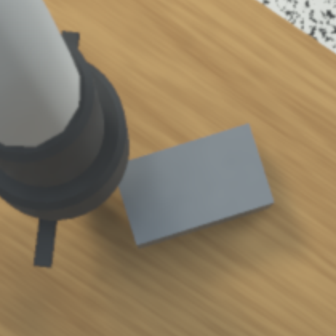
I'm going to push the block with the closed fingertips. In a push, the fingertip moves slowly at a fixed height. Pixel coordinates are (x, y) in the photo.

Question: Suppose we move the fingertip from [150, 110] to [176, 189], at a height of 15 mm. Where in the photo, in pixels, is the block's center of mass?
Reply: [192, 187]

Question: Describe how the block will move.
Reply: It slides, and turns counterclockwise by about 25° (seen from above).
